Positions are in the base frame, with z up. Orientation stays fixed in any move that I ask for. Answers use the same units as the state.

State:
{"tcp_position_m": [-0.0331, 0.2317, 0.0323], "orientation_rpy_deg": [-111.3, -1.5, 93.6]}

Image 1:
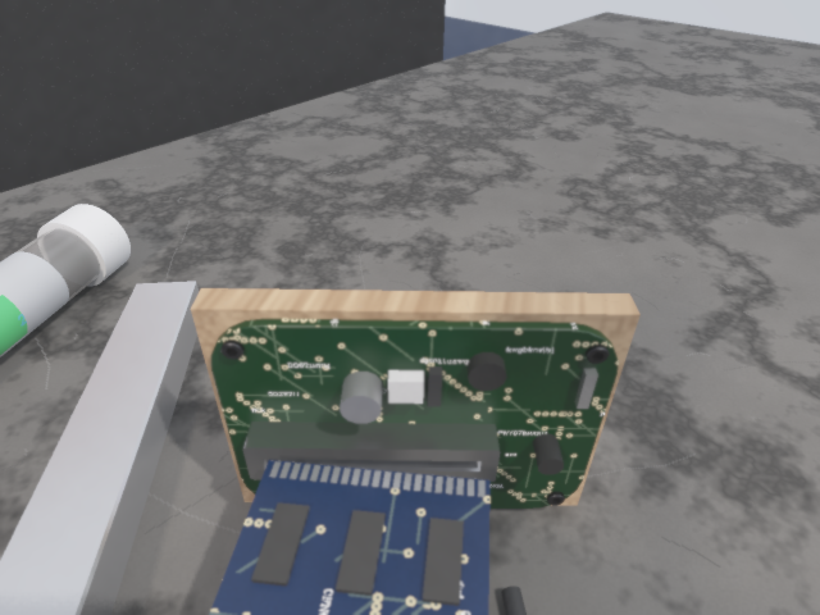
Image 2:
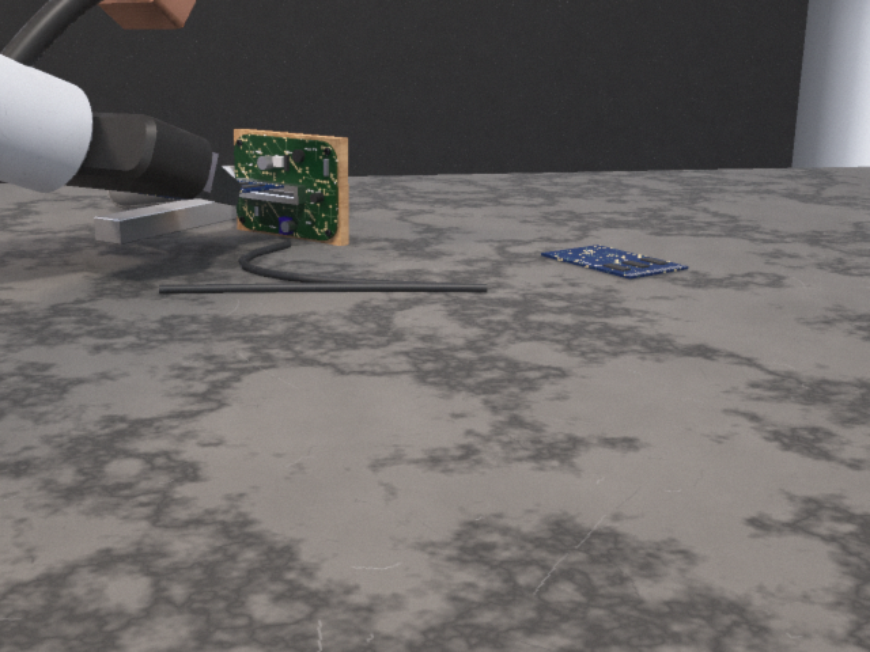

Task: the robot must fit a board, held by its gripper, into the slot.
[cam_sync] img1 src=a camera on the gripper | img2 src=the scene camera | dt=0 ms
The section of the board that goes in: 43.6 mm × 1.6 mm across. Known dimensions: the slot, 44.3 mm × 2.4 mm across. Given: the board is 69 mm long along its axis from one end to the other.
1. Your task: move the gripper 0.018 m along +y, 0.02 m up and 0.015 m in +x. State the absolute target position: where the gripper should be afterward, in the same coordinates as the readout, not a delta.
[-0.0181, 0.2497, 0.0523]
